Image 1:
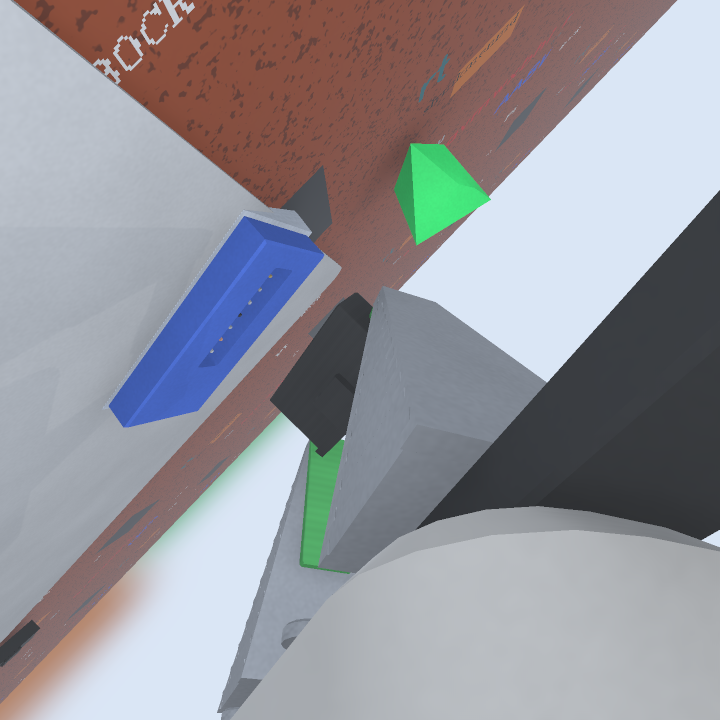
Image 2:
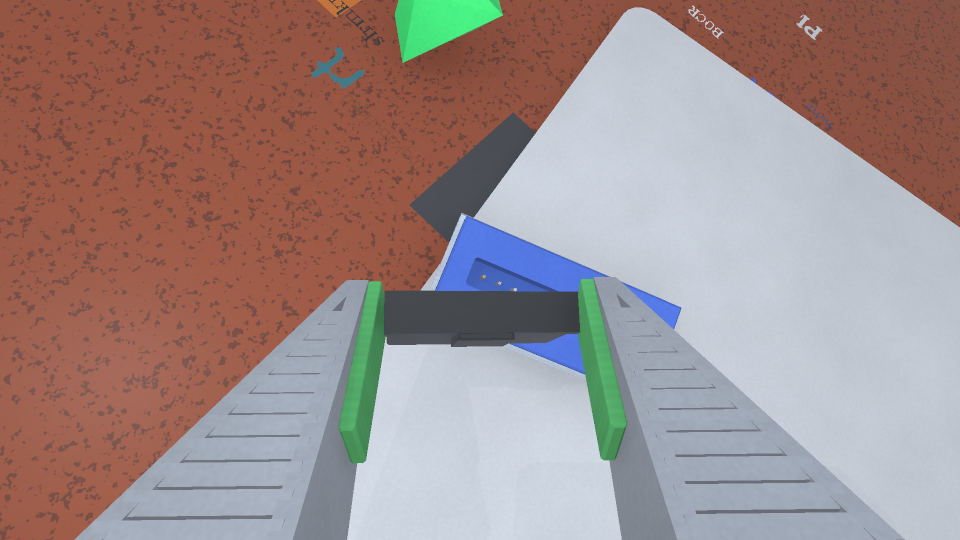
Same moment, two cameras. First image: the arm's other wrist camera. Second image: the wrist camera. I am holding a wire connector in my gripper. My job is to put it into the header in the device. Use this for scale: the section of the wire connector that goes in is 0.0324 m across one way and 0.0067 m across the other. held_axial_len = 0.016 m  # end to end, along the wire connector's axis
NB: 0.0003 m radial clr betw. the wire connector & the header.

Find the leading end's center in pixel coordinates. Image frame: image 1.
(308, 350)
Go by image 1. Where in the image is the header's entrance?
(244, 320)
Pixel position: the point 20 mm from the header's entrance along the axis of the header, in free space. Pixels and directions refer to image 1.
(295, 381)
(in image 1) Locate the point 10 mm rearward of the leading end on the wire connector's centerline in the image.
(345, 386)
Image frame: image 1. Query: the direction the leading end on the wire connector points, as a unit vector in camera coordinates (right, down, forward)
[-0.72, -0.69, 0.06]
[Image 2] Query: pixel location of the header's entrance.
(532, 295)
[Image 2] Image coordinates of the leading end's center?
(469, 327)
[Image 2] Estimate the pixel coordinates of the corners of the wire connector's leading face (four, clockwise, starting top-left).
(386, 310), (545, 310), (548, 343), (386, 345)
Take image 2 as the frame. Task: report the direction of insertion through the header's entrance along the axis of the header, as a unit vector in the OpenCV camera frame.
[-0.13, 0.08, 0.99]
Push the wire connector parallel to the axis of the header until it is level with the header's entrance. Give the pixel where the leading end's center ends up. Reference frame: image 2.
(459, 325)
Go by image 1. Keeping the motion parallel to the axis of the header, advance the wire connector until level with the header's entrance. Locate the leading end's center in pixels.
(241, 271)
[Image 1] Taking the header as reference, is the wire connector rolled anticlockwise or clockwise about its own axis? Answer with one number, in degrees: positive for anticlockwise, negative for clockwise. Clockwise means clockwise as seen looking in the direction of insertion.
22.6
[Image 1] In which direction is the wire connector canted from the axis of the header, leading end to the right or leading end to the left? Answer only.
Left
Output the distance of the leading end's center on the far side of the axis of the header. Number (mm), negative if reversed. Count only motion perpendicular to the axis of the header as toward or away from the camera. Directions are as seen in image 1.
-18
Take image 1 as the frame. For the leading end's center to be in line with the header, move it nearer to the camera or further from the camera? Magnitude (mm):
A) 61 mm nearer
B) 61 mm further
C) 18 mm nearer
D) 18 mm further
D
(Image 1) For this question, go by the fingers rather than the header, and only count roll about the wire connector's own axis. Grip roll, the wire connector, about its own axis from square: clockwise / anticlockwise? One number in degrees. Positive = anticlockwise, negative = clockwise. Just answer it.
1.5
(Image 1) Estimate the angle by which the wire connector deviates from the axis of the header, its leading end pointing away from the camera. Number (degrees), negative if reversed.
-9.8
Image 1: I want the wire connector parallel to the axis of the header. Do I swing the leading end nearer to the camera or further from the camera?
Further
